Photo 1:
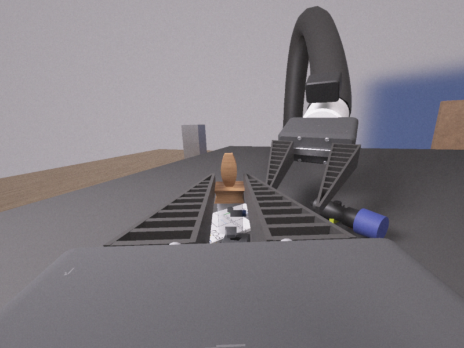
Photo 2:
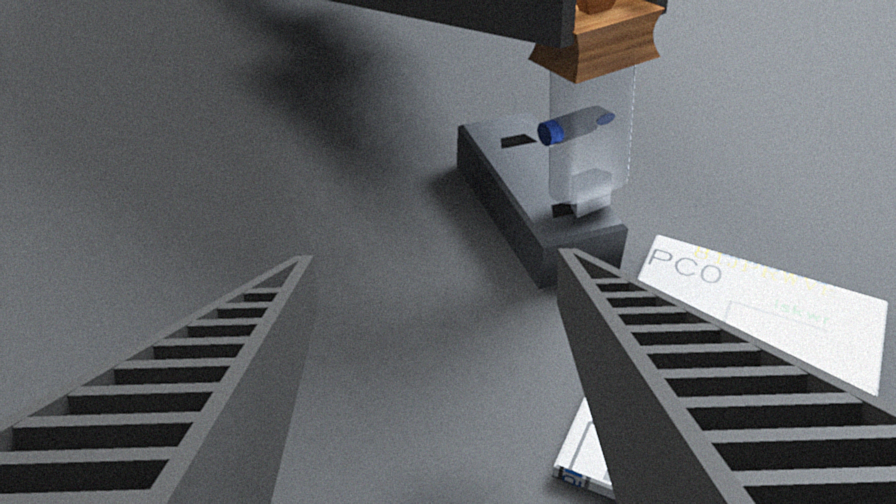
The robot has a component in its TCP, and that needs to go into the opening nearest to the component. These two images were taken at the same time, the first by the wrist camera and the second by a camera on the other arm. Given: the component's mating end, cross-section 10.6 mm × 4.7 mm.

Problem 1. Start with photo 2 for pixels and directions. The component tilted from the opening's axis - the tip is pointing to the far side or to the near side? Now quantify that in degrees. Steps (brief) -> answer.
If it were straight, the component would be seen about 53° from end-on
It's seen about 58° from end-on
Its top leans 58 - 53 = 5° to the far side, so its tip points to the near side
Final answer: near side, 5°
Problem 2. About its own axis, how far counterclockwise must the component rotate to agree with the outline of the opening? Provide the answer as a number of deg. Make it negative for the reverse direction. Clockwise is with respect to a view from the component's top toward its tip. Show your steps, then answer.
Across its tip, its midline runs from (572, 213) to (602, 201)
Matched to the opening, that would run from (570, 212) to (604, 203)
So it's rolled about 10° counterclockwise
Final answer: -10
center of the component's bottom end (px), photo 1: (230, 236)
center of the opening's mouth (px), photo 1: (235, 238)
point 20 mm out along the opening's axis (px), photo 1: (234, 218)
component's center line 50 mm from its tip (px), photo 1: (229, 187)
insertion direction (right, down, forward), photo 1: [0.04, 0.97, 0.25]
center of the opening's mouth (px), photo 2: (568, 208)
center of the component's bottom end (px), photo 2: (587, 207)
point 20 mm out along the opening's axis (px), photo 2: (578, 142)
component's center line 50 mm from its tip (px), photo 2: (595, 16)
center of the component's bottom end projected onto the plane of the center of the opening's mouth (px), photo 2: (587, 209)
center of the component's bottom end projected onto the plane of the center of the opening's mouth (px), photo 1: (231, 236)
